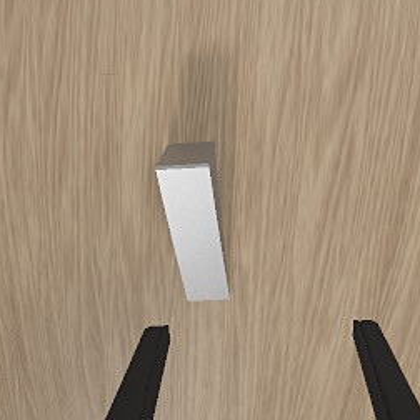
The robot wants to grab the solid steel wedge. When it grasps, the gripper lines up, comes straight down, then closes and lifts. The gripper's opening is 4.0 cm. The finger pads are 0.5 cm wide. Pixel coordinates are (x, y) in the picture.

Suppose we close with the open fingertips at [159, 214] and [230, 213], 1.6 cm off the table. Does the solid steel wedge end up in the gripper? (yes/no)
yes
